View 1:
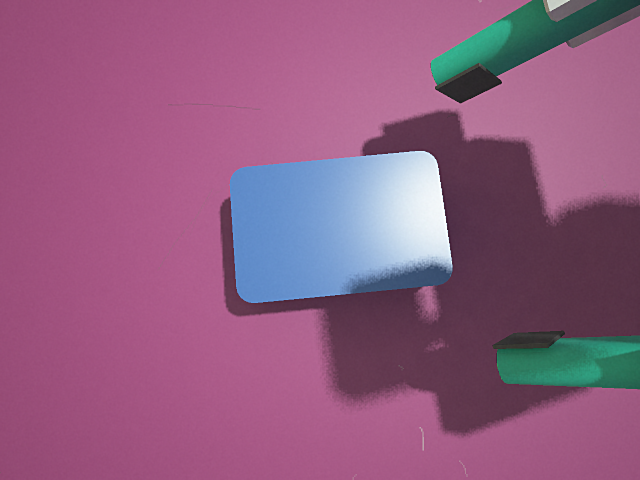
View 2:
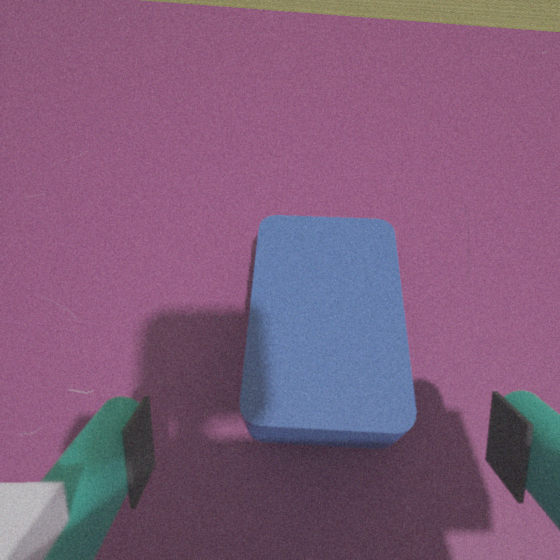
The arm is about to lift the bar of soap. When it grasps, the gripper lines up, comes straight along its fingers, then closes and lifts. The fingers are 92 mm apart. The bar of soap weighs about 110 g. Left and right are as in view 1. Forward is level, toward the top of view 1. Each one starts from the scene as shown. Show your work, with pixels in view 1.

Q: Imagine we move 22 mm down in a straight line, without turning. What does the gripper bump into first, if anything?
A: Path of the gripper's tip: [474, 212] to [453, 223]
Height above the table: 46 mm to 23 mm
Nothing is in the way.
Answer: Nothing

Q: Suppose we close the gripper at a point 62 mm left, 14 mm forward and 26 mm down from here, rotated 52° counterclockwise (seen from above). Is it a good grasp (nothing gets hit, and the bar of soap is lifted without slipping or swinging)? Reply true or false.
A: Open fingertips: [220, 146] and [401, 244]
Their height above the table: 19 mm
Way in: a finger hits the bar of soap at [428, 200].
Answer: false
